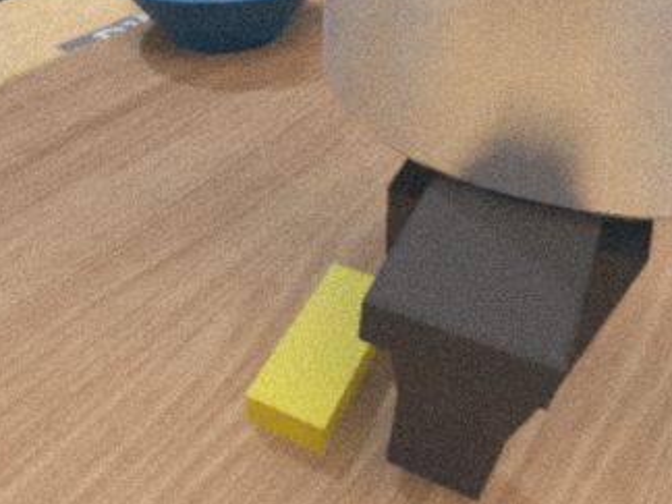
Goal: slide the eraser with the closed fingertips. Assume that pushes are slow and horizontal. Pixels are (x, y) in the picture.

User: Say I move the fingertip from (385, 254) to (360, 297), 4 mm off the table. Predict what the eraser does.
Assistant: It slides along with almost no turn.
